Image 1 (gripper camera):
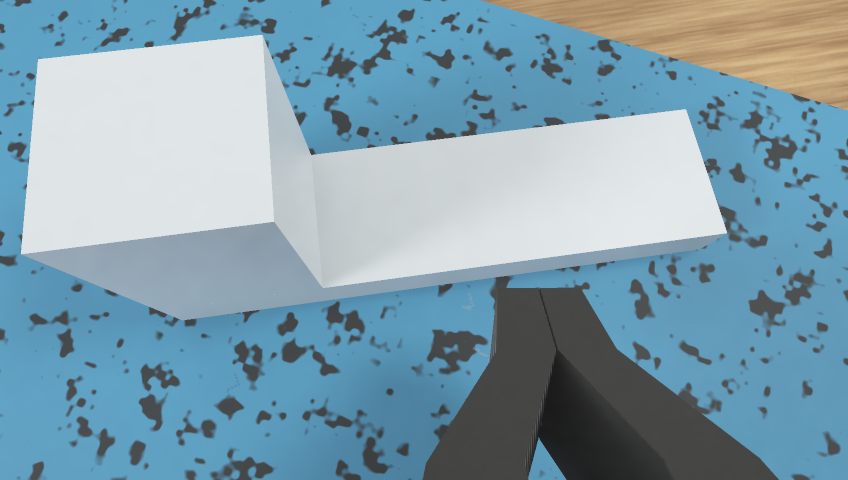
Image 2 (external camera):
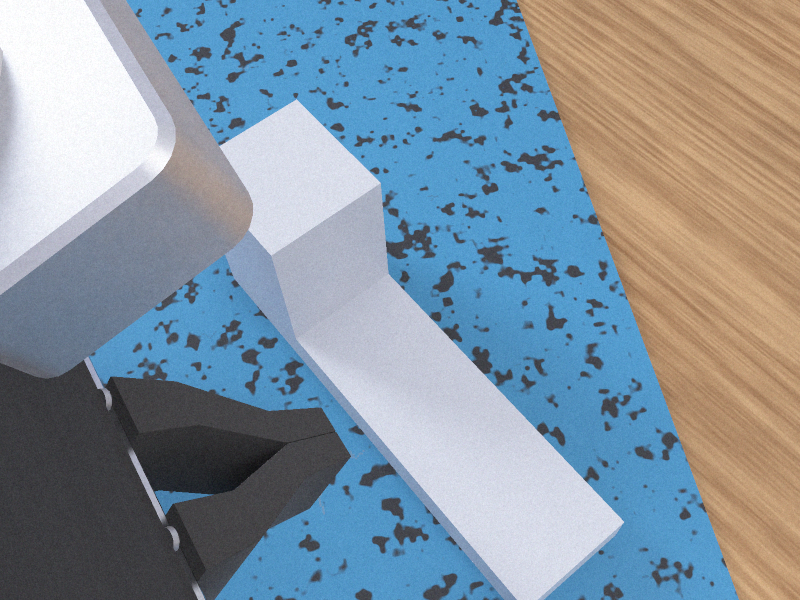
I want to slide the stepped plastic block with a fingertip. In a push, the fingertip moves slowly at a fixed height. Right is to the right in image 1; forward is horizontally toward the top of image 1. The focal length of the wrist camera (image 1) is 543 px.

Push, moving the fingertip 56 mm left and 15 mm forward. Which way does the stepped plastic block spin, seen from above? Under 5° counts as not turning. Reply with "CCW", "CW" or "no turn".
CW

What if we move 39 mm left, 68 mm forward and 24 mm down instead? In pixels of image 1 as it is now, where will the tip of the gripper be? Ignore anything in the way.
[358, 98]

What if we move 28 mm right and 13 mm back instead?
[686, 403]

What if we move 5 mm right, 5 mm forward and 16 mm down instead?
[537, 323]

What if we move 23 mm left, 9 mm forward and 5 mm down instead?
[411, 292]

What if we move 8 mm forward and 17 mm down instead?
[514, 310]

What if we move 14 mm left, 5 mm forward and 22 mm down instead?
[453, 328]
